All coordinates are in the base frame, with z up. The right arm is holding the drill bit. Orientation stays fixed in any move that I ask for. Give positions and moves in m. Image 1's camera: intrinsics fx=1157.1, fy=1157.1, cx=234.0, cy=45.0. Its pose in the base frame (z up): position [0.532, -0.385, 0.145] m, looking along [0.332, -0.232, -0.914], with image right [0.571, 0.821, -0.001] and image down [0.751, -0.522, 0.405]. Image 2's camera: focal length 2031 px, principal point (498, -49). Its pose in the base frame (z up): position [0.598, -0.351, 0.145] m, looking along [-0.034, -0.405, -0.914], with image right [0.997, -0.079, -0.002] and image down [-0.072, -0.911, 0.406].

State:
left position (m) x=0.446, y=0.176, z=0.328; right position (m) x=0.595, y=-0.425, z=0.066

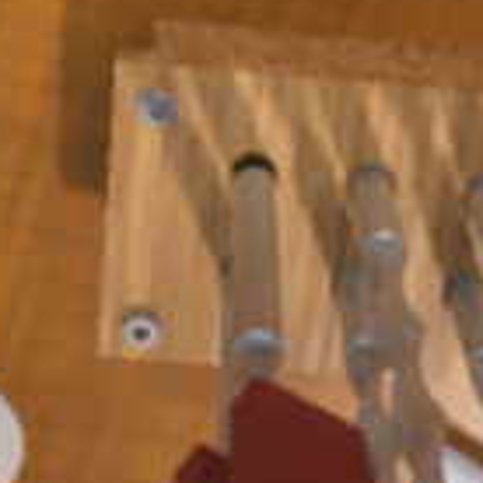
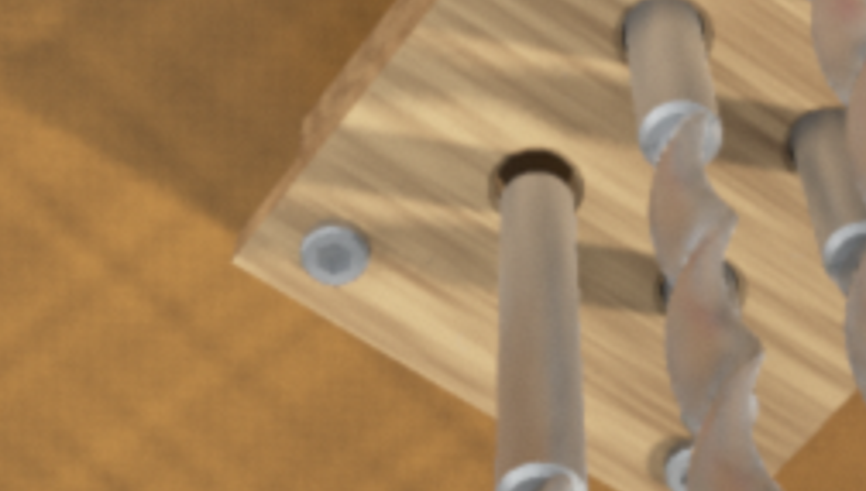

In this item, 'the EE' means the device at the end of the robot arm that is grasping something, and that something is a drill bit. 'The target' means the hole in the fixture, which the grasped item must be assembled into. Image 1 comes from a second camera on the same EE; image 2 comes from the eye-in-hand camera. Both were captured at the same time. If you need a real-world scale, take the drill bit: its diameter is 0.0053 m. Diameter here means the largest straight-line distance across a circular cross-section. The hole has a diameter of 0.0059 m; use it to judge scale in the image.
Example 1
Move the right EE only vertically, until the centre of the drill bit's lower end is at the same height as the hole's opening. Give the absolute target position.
x=0.595, y=-0.425, z=0.064
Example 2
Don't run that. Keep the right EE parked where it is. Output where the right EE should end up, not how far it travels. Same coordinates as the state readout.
x=0.595, y=-0.425, z=0.066
